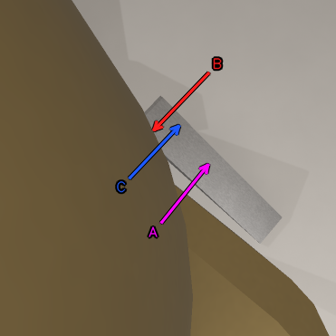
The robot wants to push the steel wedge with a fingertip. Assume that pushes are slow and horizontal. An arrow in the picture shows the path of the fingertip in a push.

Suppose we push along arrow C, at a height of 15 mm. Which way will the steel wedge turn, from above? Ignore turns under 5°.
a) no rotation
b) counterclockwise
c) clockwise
c
